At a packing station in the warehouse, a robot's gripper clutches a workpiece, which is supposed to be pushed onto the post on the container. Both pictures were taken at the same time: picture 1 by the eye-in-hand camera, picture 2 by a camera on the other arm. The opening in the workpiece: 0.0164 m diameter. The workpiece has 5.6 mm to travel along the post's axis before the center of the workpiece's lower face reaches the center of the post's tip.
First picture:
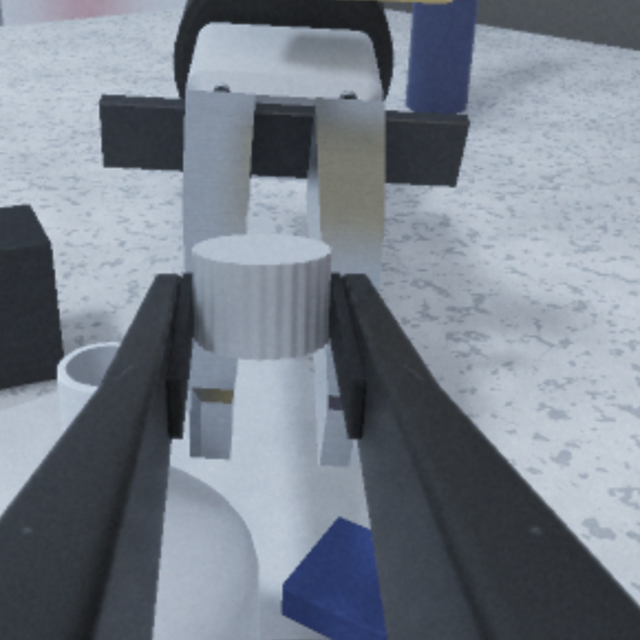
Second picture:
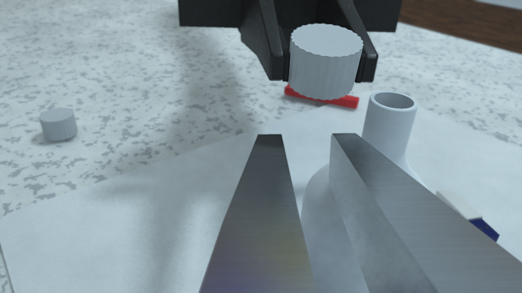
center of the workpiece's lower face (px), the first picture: [261, 336]
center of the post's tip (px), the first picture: [105, 365]
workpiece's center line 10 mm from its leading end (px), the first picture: [261, 273]
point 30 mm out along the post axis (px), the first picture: [89, 180]
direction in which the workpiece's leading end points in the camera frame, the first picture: [0.00, 0.96, 0.29]
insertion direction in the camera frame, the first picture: [0.00, 0.89, 0.45]
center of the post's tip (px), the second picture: [393, 100]
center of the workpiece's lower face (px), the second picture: [319, 80]
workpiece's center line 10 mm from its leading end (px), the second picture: [324, 51]
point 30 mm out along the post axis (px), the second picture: [417, 0]
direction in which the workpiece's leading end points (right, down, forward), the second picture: [-0.05, 0.75, 0.66]
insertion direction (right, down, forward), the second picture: [-0.04, 0.85, 0.52]
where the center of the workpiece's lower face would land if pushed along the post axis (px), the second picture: [317, 97]
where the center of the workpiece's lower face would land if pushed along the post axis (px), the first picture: [261, 368]
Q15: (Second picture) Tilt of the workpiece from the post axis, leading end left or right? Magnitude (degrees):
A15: left, 3°
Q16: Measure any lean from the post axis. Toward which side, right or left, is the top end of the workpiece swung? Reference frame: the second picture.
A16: right
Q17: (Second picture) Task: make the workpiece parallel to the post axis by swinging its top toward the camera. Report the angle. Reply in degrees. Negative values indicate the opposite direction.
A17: -10
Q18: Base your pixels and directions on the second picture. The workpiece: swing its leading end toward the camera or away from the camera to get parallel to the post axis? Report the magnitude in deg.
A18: toward, 10°
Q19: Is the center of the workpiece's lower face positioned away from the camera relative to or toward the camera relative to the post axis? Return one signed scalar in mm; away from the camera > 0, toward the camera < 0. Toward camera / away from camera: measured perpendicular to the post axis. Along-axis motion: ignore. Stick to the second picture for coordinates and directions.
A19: -6.8
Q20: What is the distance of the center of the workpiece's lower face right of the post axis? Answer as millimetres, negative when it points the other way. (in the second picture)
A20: -23.3
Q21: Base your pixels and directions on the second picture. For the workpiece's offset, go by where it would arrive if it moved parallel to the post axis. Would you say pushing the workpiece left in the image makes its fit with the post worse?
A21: Yes
